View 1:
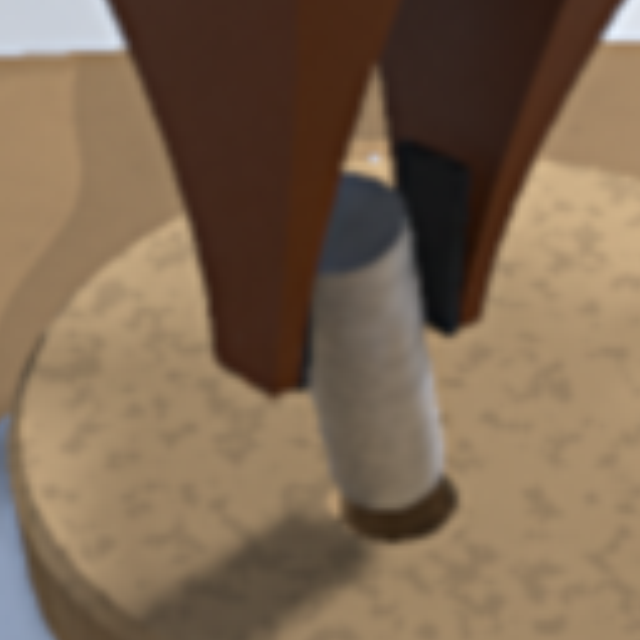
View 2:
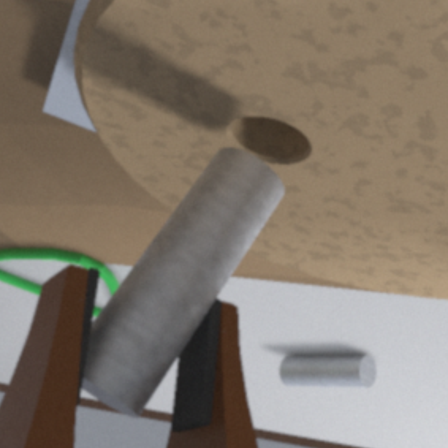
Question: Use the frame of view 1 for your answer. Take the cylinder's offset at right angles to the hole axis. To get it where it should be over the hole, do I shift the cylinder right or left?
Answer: right
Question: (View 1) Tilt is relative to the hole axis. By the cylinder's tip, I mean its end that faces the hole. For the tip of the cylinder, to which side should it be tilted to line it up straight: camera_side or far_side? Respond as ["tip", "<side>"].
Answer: ["tip", "camera_side"]
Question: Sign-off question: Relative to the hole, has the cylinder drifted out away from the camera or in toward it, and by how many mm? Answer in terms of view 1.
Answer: In toward the camera, 1.4 mm
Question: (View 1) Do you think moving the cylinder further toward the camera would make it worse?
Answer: Yes
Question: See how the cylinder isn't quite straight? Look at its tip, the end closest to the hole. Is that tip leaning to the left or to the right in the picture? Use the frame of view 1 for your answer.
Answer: Right
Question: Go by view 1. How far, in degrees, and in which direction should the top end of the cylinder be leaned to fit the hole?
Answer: 6.0° to the right
